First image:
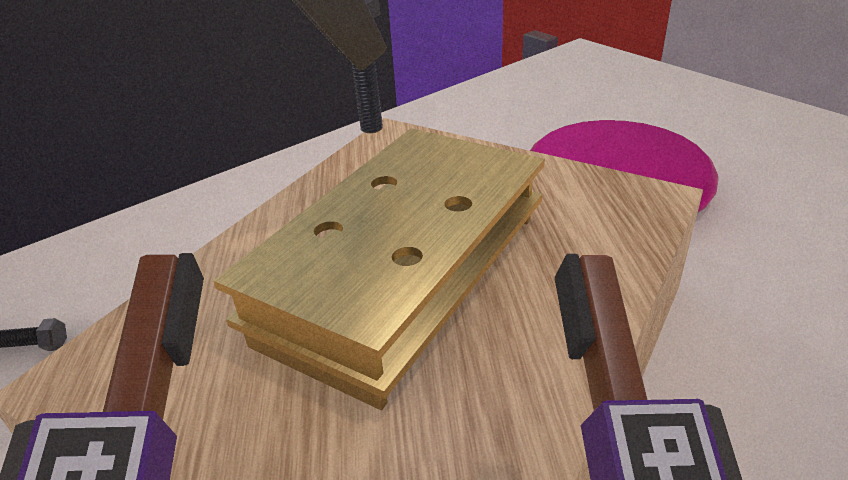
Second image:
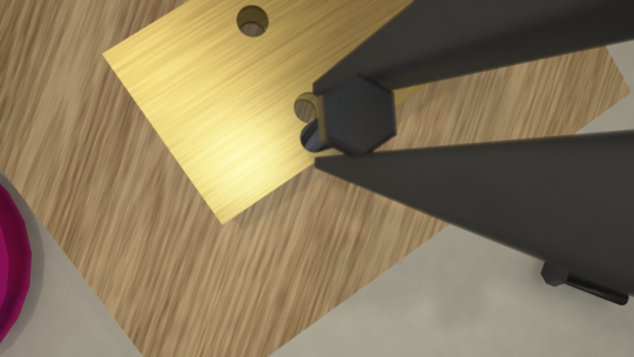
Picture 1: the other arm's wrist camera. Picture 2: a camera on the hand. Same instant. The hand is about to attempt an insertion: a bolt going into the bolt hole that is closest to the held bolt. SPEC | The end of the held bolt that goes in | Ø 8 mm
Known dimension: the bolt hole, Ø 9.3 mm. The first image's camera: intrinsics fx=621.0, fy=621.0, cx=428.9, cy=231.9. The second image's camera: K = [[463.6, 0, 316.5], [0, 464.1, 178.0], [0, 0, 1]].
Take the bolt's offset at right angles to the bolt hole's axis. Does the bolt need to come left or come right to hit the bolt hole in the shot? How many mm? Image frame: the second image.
Right, 1.0 mm

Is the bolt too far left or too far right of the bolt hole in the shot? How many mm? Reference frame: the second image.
Left, 1.0 mm

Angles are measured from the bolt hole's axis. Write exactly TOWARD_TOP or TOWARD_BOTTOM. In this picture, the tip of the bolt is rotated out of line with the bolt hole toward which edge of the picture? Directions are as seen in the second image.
TOWARD_BOTTOM

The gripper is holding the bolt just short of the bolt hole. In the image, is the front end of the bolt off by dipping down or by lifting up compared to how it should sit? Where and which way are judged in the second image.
down

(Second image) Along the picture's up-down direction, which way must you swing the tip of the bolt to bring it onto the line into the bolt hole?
Upward

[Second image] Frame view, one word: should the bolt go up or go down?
up

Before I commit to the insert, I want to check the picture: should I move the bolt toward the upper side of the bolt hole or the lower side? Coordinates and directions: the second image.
Move it toward the upper side in the picture.

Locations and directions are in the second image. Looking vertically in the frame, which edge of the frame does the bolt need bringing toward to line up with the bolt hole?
The top edge
